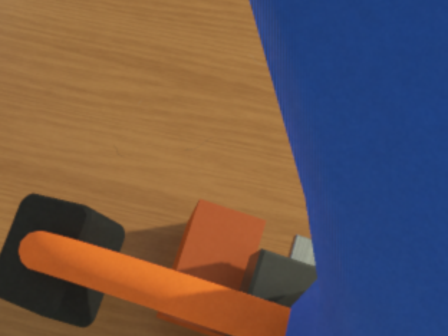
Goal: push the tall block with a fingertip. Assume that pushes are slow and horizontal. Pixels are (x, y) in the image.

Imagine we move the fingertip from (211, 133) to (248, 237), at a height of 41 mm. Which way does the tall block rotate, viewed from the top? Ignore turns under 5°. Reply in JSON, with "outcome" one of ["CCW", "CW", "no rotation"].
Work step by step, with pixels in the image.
In the image, it goes mostly down.
The center of mass is at (206, 273).
The push's line passes right of the center of mass.
Pushing down, right of the center of mass, turns it clockwise.
Answer: {"outcome": "CW"}
